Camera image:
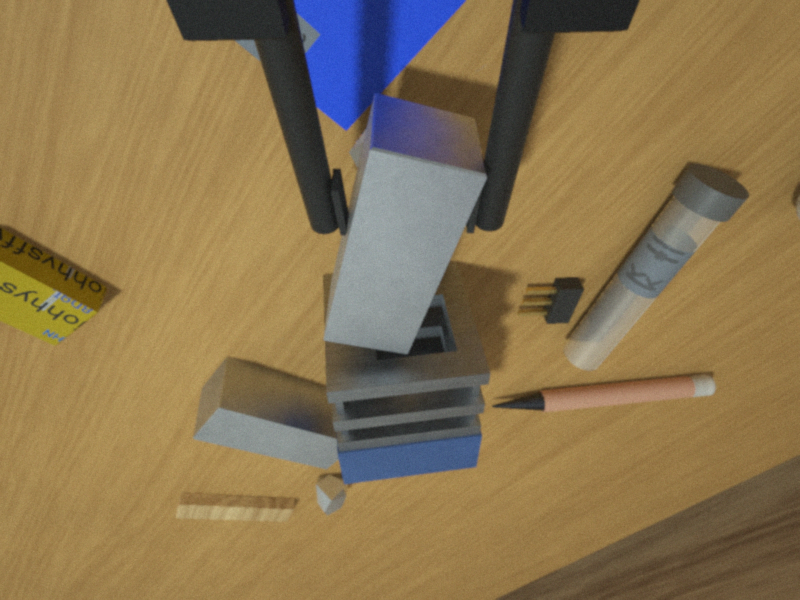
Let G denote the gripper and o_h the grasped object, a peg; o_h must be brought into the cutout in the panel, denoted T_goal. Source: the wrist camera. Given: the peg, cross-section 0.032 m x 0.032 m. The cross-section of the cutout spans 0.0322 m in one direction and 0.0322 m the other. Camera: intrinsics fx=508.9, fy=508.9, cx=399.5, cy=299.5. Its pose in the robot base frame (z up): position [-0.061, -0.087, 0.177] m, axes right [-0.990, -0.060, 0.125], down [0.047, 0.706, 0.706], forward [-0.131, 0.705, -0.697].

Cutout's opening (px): x=411, y=325
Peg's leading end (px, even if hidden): x=367, y=316
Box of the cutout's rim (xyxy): [369, 294, 457, 360]
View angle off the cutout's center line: 42 degrees
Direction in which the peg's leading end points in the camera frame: [-0.25, 0.66, 0.70]
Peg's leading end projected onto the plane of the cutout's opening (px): x=369, y=335
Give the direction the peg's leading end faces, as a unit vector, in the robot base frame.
[0.19, 0.98, -0.05]
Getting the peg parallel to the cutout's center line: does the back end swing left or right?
Left
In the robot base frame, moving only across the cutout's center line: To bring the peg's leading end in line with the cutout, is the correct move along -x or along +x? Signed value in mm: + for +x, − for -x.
-17.8
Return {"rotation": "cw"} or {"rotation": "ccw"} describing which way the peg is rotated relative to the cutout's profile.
{"rotation": "cw"}
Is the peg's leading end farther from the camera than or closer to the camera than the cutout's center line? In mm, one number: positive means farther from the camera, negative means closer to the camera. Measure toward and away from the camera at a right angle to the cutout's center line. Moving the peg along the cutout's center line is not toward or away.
-4.1
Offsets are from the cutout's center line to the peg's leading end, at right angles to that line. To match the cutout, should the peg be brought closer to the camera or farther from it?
Farther
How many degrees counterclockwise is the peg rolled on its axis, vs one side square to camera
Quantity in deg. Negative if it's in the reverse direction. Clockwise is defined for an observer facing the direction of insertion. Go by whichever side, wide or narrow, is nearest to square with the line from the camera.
11
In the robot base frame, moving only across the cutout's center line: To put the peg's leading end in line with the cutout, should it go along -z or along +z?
-z
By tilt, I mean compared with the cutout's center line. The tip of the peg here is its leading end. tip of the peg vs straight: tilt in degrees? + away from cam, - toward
+2°
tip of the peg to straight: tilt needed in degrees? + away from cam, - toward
-2°
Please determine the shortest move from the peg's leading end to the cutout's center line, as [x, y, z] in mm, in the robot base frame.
[-17.8, -1.5, -2.8]
